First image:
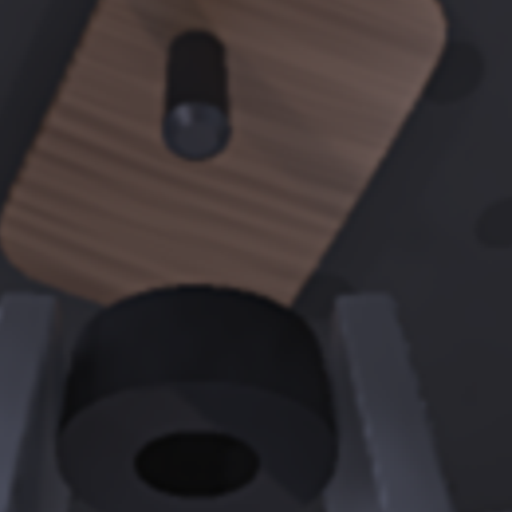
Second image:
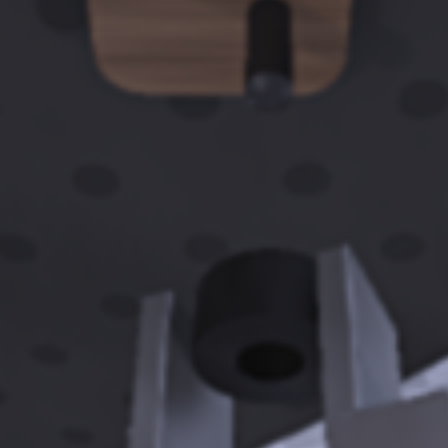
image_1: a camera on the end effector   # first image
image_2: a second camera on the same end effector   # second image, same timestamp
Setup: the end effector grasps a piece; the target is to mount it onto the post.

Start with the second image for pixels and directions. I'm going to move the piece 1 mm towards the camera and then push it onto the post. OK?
Yes. It's already straight, so go ahead.
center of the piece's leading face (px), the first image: (197, 367)
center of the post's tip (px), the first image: (196, 139)
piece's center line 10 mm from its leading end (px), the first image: (196, 449)
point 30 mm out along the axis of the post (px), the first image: (196, 285)
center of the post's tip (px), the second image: (269, 99)
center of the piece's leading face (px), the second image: (270, 296)
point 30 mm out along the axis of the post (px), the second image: (269, 227)
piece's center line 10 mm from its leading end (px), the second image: (270, 352)
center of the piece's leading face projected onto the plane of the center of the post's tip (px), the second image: (270, 101)
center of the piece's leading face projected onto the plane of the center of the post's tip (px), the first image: (197, 135)
